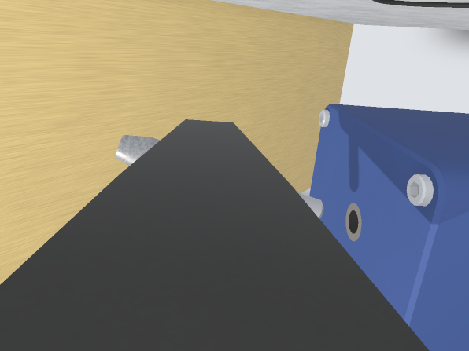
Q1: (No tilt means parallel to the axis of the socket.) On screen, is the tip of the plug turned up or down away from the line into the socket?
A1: down

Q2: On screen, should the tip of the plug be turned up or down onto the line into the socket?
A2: up

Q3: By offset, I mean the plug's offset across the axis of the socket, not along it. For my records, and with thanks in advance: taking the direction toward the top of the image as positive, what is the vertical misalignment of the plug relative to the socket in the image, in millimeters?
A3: +2.2 mm

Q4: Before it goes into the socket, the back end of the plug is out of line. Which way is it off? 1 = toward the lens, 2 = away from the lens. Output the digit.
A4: 1

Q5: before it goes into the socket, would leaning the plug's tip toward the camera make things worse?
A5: no

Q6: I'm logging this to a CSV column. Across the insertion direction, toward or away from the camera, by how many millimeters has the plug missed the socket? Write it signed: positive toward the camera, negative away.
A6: 1.9

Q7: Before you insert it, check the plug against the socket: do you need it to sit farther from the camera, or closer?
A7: Farther
